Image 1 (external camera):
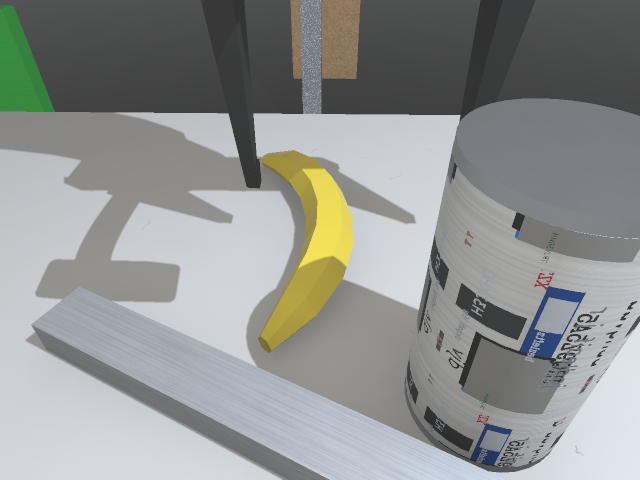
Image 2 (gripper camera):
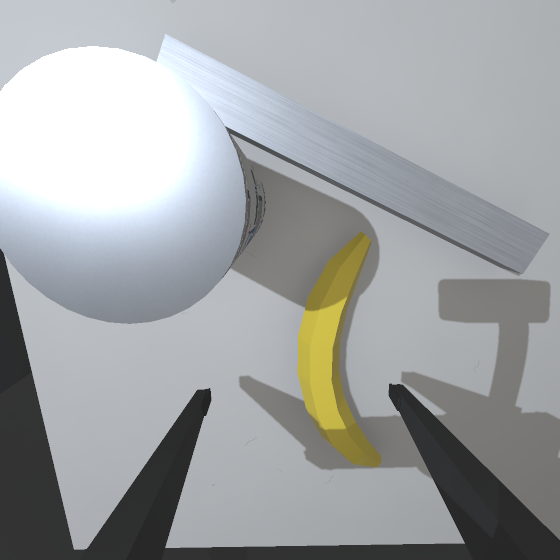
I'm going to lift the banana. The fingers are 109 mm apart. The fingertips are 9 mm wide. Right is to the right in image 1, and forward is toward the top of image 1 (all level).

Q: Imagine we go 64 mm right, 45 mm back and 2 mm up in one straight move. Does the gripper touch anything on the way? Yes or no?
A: No
